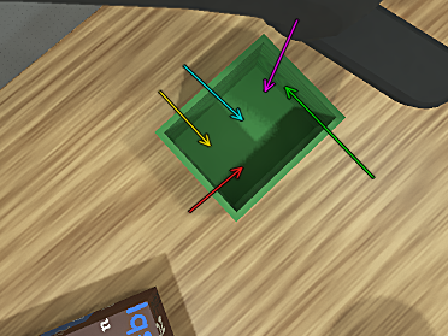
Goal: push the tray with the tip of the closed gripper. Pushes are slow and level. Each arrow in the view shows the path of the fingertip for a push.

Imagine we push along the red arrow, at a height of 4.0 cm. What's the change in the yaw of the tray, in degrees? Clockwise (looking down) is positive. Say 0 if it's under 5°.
-14
